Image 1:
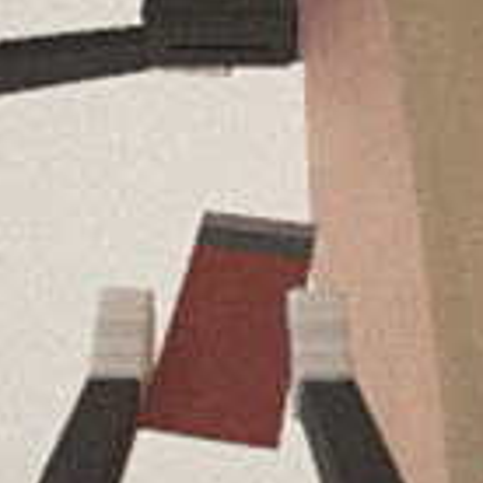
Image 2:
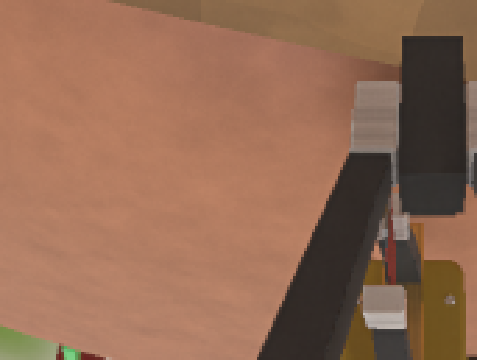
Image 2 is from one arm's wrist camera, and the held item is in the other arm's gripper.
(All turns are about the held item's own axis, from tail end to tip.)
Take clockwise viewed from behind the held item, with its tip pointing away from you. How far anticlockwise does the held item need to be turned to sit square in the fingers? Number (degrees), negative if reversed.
-1
